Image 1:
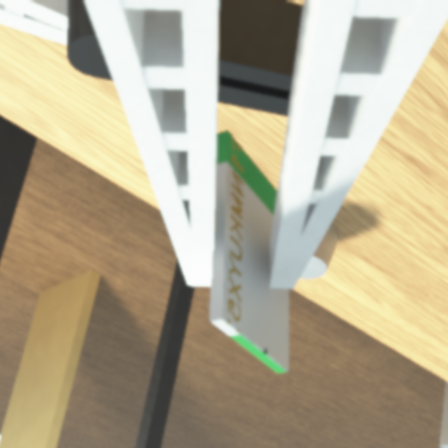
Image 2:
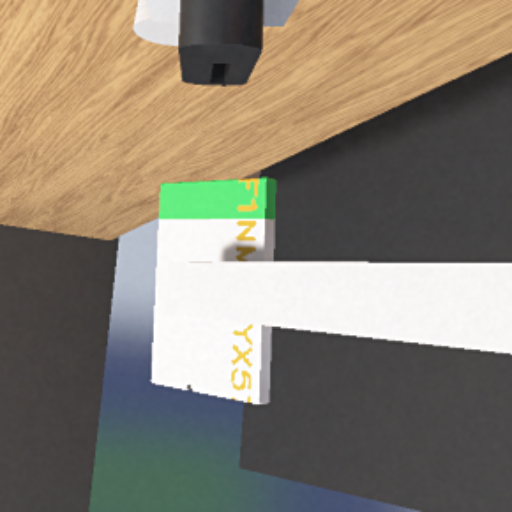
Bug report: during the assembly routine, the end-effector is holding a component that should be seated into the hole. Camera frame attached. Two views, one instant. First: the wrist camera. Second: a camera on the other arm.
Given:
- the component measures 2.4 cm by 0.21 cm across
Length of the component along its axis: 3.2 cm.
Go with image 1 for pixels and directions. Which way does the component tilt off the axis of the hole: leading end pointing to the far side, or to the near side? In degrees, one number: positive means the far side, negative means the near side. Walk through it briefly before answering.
If it were straight, the component would be seen about 58° from end-on
It's seen about 57° from end-on
Its back end leans 58 - 57 = 1° to the near side, so its leading end points to the far side
Final answer: +1
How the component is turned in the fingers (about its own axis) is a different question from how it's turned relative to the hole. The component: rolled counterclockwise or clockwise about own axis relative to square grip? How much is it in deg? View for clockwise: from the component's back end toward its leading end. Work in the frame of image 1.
Counterclockwise, 28°
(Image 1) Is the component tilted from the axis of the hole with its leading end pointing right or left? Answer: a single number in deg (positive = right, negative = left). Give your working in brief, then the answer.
Leading end at (254, 170)
30 mm back along its center line: (252, 336)
If it were straight, that would be at (265, 338)
The difference has a component of 13.7 px left
At about 6.43 px/mm, that's 13.7 / 6.43 = 2.1 mm
Its back end leans asin(2.1 / 30) = 4° that way, so its leading end points right
Final answer: +4
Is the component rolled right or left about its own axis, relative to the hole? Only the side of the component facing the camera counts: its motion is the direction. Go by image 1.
Right
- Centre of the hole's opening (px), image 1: (239, 84)
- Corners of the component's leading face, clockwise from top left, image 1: (216, 132), (228, 128), (288, 203), (278, 205)
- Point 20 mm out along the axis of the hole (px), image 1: (245, 187)
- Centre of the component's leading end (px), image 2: (215, 181)
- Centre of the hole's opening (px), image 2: (219, 74)
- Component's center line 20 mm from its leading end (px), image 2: (209, 311)
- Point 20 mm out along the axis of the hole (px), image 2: (214, 204)
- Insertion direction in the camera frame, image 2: [0.04, -1.00, 0.05]
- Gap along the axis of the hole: 16.4 mm
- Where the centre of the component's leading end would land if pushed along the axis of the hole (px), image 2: (219, 75)
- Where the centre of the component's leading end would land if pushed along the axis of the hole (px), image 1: (249, 86)
